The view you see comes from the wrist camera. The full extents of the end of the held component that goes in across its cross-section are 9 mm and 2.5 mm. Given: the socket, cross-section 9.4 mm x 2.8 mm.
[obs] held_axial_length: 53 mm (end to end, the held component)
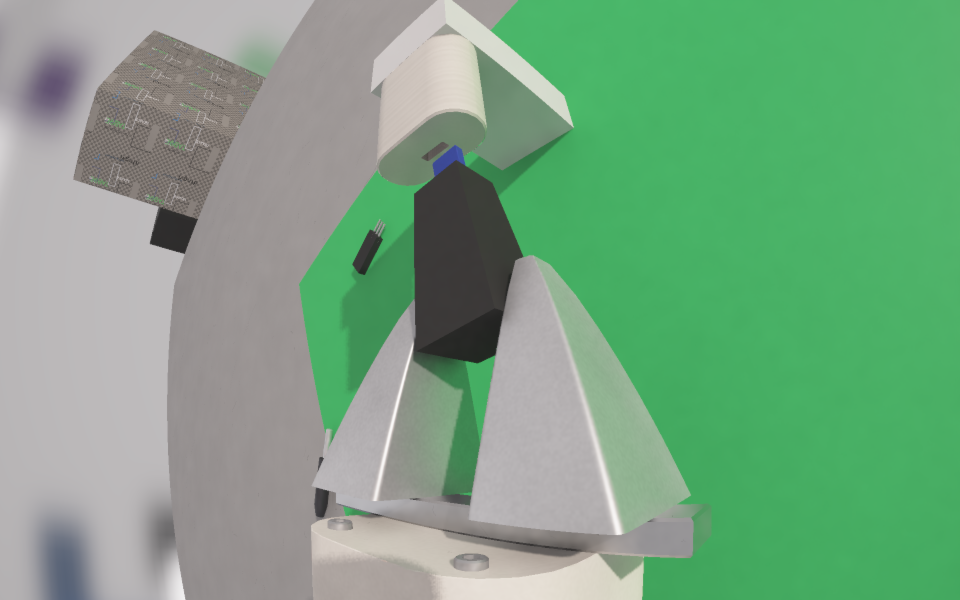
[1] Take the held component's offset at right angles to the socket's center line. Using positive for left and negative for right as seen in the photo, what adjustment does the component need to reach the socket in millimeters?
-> +3.2 mm
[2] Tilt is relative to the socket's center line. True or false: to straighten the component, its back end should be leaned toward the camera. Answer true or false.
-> false
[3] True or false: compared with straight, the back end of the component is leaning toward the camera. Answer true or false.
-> true
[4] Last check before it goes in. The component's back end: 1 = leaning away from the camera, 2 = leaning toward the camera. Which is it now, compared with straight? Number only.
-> 2
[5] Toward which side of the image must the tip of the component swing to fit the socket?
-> Right
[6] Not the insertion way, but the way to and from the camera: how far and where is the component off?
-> 7.1 mm too close to the camera
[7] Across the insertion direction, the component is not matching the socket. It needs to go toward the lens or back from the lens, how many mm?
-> Back from the lens, 7.1 mm.
